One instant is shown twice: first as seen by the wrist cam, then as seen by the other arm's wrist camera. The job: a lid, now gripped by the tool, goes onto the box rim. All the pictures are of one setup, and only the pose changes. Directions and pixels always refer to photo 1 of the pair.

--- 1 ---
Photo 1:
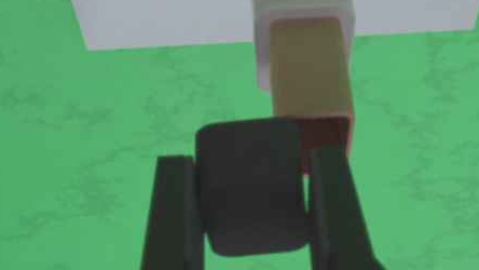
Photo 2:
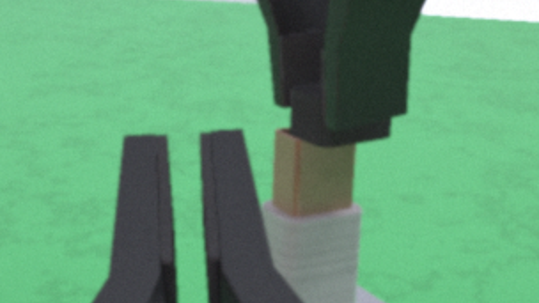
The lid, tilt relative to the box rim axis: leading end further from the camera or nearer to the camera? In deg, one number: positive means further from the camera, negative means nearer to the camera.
0.0
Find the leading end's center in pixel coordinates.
(251,159)

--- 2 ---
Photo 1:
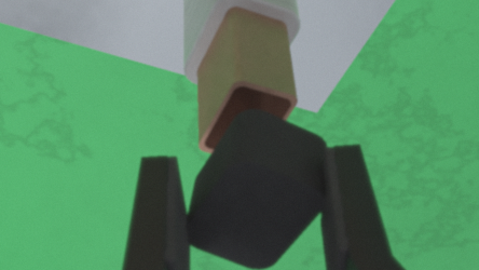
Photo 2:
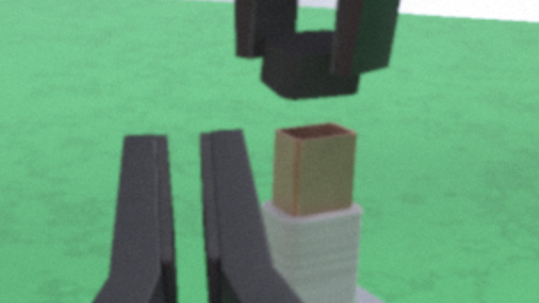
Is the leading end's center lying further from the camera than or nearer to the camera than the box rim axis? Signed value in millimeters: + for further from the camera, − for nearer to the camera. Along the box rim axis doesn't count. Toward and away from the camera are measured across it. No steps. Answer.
-3
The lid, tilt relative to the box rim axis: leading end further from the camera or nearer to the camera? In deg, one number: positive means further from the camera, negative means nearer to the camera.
4.7
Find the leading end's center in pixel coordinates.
(259,165)

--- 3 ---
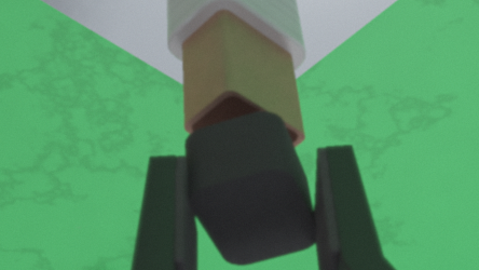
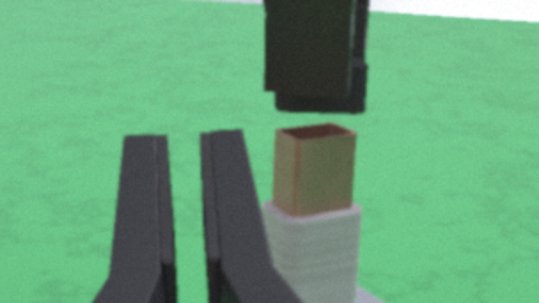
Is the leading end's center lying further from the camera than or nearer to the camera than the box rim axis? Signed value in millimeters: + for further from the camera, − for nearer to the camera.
0
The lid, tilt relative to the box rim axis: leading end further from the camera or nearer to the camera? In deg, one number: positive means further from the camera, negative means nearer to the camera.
0.4
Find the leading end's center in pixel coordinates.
(248,163)

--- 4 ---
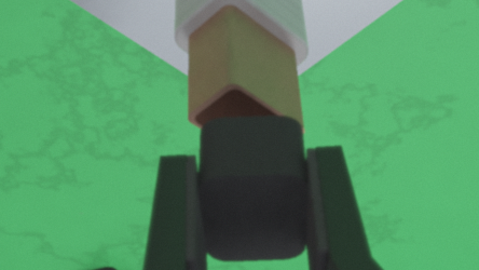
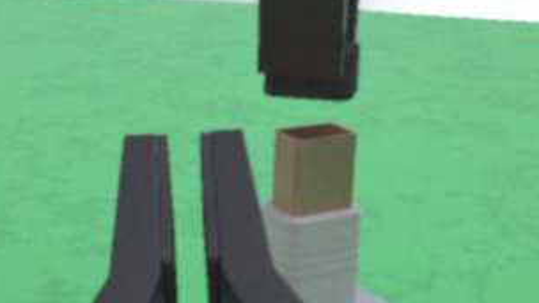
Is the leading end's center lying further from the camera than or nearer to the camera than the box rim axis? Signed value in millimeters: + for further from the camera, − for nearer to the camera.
-2
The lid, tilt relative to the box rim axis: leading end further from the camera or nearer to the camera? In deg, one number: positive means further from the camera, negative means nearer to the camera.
0.9
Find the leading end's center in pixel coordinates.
(253,162)
